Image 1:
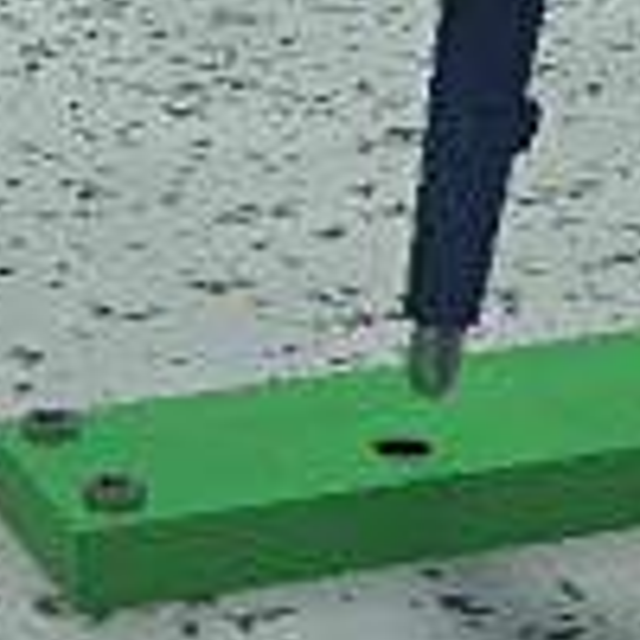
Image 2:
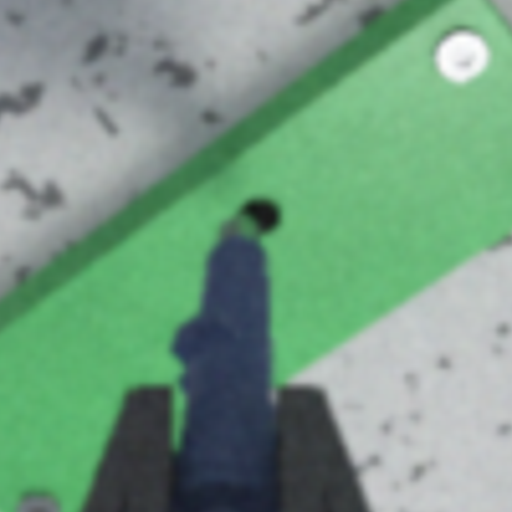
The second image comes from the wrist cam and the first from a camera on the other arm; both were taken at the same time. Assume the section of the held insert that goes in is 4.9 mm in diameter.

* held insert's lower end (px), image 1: (428, 392)
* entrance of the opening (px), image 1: (401, 447)
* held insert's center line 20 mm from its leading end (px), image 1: (462, 187)
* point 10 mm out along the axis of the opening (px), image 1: (409, 351)
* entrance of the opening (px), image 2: (259, 216)
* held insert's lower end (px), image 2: (239, 226)
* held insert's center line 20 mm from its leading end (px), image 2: (234, 326)
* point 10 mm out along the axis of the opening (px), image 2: (264, 260)
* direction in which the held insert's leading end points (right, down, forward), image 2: [0.04, -0.53, 0.85]
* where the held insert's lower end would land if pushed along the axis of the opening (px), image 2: (237, 195)
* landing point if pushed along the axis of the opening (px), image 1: (423, 461)
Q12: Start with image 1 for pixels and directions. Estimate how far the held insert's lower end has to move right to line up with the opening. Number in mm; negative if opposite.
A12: -2.1
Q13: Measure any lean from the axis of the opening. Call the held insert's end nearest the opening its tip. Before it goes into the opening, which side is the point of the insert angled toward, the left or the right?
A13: It's angled toward the left.
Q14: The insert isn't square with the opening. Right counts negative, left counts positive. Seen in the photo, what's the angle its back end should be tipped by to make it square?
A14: 4°
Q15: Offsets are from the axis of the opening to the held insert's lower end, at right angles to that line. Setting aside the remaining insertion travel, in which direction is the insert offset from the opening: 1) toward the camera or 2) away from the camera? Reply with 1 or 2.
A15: 1
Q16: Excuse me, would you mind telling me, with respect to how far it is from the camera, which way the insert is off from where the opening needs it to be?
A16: Too near the camera
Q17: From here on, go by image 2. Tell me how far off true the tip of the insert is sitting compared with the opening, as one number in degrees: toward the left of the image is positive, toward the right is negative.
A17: -4°
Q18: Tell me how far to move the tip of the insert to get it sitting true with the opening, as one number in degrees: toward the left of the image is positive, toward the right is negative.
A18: 4°
